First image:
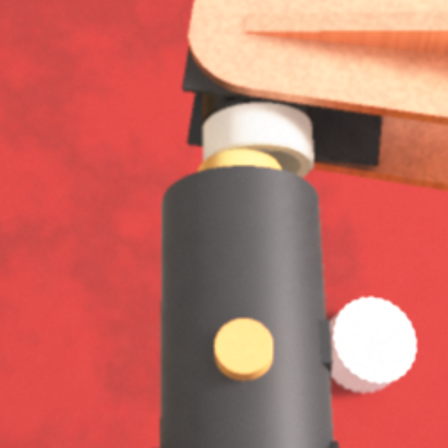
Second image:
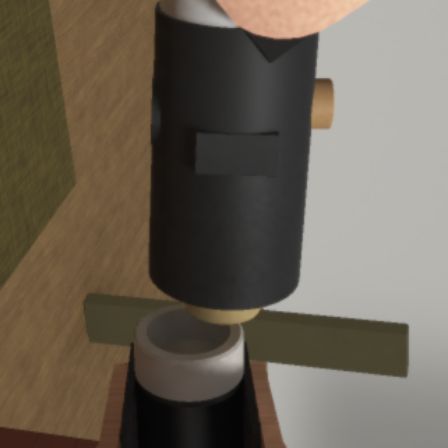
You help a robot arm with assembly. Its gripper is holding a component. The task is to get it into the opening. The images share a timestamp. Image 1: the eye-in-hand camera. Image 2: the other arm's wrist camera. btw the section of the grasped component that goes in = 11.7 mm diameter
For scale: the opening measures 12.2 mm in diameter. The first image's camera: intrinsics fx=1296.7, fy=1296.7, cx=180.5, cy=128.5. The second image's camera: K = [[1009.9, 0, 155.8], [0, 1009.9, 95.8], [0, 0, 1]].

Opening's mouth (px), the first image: (258, 167)
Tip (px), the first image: (239, 169)
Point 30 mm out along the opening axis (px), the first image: (268, 367)
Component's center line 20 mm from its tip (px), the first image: (242, 300)
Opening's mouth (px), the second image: (188, 330)
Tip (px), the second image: (221, 304)
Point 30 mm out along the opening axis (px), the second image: (184, 138)
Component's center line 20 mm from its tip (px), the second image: (228, 179)
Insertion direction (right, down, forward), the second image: [0.03, 0.95, 0.32]
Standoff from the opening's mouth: 3 mm
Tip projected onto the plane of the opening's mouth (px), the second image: (221, 319)
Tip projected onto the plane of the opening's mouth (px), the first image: (238, 153)

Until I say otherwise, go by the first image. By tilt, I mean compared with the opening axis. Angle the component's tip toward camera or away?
toward

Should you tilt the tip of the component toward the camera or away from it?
toward

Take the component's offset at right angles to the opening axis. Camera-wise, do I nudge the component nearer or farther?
farther

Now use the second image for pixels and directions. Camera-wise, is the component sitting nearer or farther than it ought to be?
farther

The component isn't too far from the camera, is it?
Yes, it is.
